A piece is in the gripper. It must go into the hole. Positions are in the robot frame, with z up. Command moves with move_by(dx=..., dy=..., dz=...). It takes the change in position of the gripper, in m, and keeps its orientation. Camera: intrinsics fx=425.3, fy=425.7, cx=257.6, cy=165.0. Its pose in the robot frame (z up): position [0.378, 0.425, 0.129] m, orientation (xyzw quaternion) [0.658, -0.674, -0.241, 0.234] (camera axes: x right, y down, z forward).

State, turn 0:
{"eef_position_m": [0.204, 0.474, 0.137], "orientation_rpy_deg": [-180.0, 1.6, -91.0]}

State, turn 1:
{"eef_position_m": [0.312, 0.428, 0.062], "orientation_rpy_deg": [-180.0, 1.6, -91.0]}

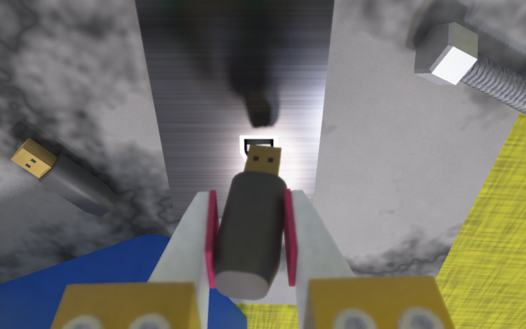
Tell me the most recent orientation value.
[-180.0, 1.6, -91.0]
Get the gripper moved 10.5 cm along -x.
move_by(dx=-0.105, dy=0.000, dz=0.000)
